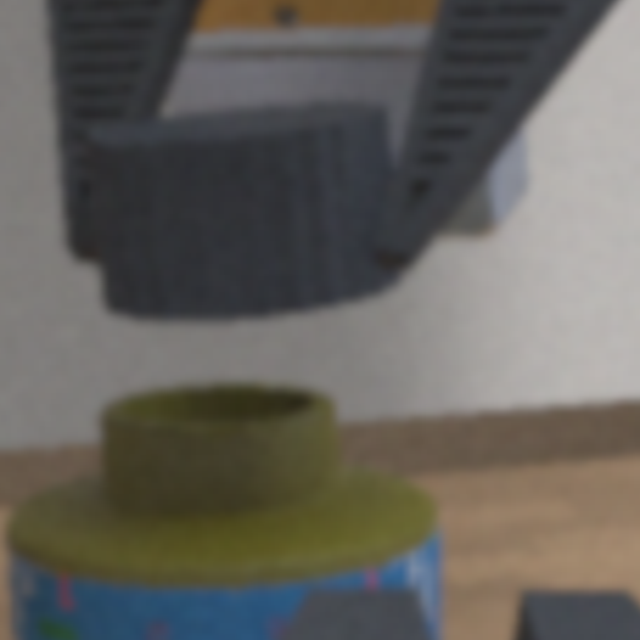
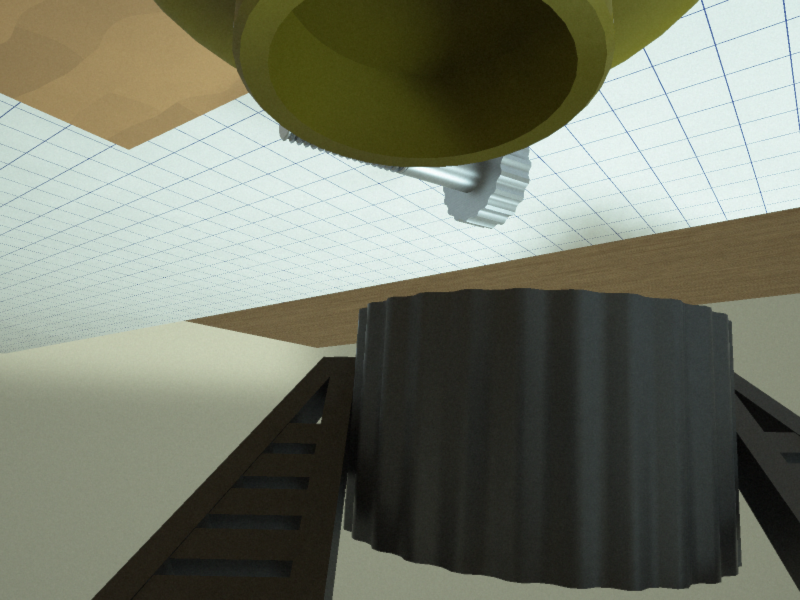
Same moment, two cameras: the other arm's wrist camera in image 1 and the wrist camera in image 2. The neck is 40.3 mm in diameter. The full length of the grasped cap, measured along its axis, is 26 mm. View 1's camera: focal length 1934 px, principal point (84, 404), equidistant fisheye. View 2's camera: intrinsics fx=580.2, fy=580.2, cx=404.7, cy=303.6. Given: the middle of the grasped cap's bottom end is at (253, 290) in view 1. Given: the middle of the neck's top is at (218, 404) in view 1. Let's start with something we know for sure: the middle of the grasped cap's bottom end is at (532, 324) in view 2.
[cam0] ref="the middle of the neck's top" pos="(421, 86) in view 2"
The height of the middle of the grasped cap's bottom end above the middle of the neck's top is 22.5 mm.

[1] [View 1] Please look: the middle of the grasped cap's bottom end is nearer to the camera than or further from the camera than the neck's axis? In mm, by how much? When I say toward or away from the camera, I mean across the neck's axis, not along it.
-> nearer, 24.2 mm
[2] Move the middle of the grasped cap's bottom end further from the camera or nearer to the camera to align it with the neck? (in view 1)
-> further
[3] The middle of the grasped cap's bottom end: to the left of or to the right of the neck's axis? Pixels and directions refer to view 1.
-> right
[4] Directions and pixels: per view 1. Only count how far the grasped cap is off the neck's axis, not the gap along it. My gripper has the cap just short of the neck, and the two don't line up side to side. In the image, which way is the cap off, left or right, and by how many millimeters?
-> Right, 6.3 mm
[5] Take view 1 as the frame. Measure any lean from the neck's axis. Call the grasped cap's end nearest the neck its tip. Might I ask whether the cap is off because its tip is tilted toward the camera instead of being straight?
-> No
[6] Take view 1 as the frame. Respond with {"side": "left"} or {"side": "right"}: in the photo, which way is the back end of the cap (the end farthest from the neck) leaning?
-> {"side": "left"}
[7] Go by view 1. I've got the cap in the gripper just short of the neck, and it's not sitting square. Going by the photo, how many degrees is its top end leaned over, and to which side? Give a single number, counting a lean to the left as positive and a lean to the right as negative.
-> 4°
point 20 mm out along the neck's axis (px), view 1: (213, 286)
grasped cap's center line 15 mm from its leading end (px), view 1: (243, 194)
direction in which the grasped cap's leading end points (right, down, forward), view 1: [0.11, 0.97, 0.23]
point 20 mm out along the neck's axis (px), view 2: (419, 259)
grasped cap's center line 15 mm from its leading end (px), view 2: (530, 439)
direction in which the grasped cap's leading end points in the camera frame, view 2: [0.06, -0.98, 0.18]
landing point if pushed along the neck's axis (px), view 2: (527, 170)
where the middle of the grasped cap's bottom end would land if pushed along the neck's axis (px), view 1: (258, 433)
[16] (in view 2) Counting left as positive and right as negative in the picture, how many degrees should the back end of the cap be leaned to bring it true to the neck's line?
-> -3°
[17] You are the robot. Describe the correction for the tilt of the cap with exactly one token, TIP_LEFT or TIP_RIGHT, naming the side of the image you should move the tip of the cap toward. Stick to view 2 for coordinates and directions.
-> TIP_LEFT
